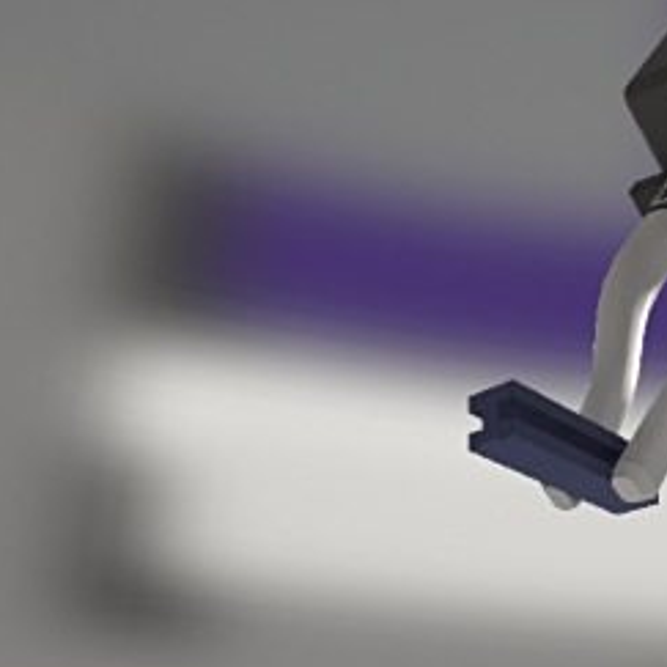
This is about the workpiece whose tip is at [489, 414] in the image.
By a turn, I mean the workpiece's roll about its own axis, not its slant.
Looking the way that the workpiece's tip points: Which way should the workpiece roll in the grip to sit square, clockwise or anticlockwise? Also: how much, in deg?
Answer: anticlockwise, 9°

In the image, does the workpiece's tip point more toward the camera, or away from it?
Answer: toward

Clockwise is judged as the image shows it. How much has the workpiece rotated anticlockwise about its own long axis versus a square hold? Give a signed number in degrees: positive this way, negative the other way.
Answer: 9

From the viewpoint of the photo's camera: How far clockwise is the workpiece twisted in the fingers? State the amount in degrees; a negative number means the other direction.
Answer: -9
